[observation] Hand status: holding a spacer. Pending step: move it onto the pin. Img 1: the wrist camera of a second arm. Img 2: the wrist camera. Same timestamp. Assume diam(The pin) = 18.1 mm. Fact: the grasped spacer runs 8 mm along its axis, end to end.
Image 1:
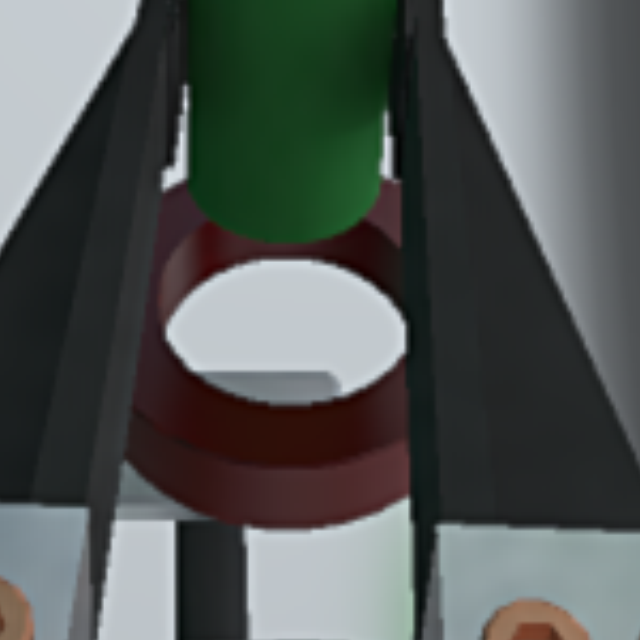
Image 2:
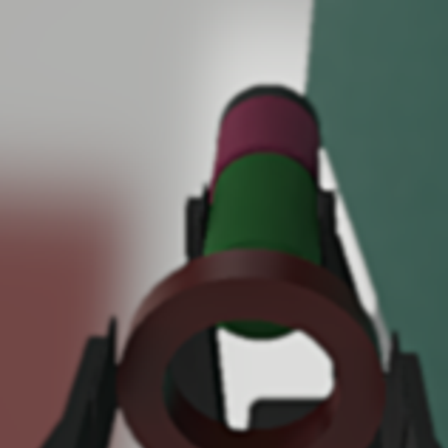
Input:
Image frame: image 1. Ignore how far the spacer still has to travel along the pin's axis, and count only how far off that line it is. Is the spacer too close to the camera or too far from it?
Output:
Too close
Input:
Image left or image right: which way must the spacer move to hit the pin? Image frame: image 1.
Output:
Image left
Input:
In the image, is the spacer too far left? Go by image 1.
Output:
No
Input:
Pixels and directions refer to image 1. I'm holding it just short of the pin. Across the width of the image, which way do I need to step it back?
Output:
To the left.
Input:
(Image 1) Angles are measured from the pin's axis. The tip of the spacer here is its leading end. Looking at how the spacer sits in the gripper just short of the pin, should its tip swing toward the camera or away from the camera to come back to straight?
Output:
Its tip should swing 2° away from the camera.
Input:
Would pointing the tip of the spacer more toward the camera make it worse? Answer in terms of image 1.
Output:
Yes
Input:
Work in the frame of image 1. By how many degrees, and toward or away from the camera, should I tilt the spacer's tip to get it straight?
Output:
2 degrees, away from the camera.
